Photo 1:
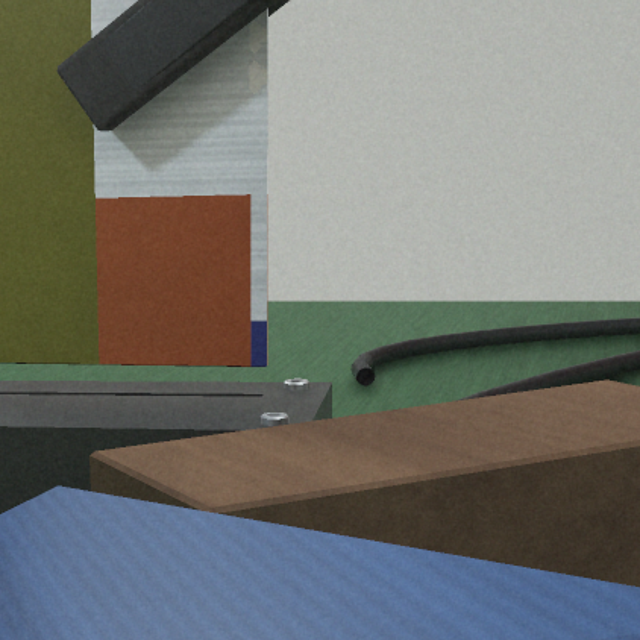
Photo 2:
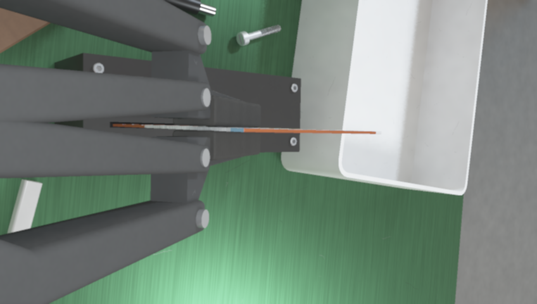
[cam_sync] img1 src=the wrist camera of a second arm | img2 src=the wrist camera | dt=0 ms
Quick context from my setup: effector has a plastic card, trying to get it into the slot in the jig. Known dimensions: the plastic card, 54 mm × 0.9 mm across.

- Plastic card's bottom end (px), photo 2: (176, 126)
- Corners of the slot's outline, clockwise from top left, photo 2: (110, 121), (225, 125), (225, 129), (110, 127)
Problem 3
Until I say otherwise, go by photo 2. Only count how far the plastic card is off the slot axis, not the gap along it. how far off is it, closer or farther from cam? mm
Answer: closer, 1 mm
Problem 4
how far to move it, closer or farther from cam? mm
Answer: farther, 1 mm
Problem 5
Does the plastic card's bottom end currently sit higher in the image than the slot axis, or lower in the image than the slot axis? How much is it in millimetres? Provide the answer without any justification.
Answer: 0 mm
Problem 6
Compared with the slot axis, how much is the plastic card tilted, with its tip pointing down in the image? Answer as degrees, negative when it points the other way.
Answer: -0.8
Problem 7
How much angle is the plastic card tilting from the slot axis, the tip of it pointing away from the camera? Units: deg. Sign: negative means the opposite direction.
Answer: 0.7
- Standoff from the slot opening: 5 mm
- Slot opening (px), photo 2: (173, 126)
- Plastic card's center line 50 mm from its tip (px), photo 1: (104, 67)
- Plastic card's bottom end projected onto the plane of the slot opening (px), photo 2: (170, 126)
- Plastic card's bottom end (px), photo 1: (110, 364)
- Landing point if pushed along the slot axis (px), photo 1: (111, 393)
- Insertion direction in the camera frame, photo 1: [0.05, 0.97, 0.23]
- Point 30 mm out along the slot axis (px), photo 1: (97, 221)
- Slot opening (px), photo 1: (103, 394)
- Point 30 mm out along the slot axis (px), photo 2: (211, 126)
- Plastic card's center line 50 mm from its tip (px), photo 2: (246, 129)
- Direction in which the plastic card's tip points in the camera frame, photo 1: [0.04, 0.97, 0.22]
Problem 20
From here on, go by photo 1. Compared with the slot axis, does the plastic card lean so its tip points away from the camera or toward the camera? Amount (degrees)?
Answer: Toward, 0.6°
